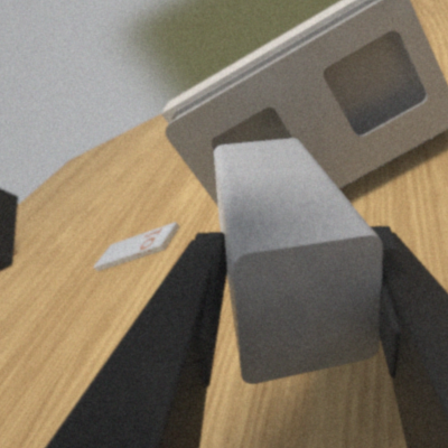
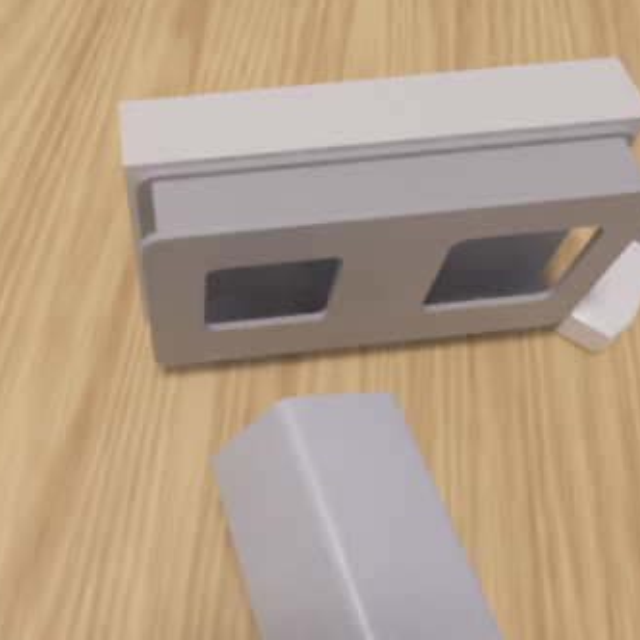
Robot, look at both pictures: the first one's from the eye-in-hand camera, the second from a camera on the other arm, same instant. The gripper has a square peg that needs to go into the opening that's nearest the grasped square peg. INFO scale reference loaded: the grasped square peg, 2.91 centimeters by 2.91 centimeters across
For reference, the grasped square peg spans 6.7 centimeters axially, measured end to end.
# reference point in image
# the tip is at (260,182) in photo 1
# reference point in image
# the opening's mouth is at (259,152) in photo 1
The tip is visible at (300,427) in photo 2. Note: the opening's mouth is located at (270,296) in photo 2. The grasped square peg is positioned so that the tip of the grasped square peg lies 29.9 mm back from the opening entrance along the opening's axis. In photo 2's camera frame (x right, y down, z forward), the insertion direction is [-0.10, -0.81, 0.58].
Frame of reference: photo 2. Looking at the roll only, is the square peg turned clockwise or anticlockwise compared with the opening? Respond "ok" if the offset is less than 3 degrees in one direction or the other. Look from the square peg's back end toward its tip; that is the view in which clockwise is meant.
clockwise

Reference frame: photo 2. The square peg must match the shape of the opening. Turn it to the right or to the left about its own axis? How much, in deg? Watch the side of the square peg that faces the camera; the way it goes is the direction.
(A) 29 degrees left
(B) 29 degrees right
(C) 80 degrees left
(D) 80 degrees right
A

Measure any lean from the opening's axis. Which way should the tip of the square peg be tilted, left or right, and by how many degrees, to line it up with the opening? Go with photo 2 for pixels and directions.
Right, 9 degrees

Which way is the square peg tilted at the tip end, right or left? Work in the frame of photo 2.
Left

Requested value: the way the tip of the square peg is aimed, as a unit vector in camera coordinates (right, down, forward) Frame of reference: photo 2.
[-0.26, -0.78, 0.57]

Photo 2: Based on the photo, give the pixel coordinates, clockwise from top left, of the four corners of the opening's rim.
(205,270), (345,256), (326,319), (204,332)

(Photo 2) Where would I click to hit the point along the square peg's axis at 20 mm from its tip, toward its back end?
(338,531)

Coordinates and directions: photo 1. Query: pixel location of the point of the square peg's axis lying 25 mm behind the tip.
(273,215)

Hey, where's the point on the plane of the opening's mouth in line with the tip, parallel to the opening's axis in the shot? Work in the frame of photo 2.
(274,293)

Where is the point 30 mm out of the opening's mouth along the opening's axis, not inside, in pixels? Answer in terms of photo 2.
(295,430)

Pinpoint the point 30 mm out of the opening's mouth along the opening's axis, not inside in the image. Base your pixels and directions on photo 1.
(260,187)

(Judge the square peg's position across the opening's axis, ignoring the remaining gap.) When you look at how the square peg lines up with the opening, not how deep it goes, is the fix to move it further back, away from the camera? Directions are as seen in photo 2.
Yes

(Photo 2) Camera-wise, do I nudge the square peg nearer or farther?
farther

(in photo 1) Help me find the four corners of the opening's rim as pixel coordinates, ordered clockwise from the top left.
(207,141), (272,104), (308,162), (247,196)

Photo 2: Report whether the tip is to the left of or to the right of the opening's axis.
right

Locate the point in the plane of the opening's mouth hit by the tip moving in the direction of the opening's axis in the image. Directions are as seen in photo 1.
(258,148)
